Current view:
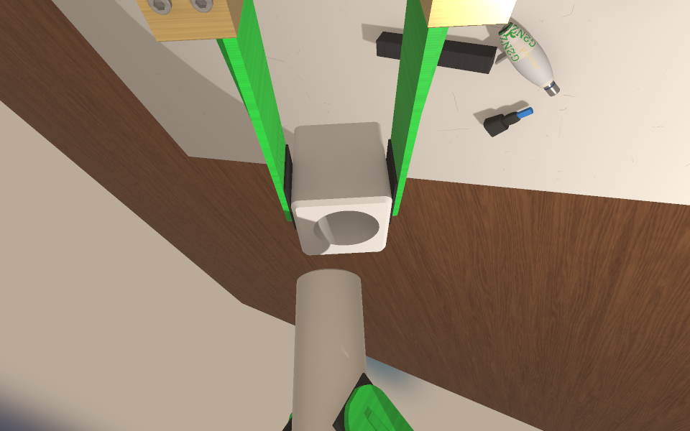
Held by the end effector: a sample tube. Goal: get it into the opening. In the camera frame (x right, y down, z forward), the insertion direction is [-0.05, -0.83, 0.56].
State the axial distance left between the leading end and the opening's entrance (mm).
16 mm
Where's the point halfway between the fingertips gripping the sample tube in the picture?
(322, 402)
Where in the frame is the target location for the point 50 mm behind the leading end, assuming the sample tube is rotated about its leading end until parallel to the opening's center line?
(332, 411)
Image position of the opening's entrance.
(346, 229)
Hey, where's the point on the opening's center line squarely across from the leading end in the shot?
(348, 264)
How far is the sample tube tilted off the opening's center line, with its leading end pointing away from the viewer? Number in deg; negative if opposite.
-2.3
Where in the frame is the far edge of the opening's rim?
(346, 245)
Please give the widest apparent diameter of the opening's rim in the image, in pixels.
66 px
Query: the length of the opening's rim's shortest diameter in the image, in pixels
34 px
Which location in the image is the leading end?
(328, 279)
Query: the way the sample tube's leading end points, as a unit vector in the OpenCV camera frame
[-0.04, -0.85, 0.53]
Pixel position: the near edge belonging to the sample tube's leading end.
(327, 268)
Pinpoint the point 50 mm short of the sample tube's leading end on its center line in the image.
(330, 412)
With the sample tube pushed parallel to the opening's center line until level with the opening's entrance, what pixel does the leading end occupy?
(328, 246)
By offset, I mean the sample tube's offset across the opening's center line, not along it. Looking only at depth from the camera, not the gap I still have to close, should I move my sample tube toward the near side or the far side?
Toward the near side.
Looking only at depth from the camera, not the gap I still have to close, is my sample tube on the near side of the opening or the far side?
It's on the far side.
